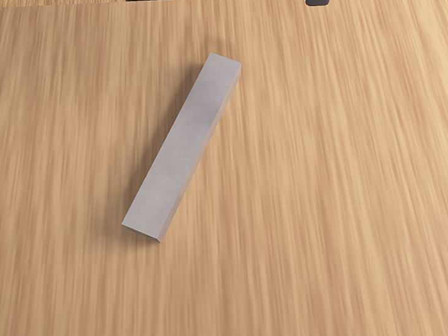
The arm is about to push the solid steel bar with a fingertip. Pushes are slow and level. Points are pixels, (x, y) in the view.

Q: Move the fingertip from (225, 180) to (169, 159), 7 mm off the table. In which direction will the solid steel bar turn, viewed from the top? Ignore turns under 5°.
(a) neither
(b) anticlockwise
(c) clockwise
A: c

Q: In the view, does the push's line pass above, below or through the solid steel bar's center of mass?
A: Below it

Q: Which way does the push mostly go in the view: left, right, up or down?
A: left
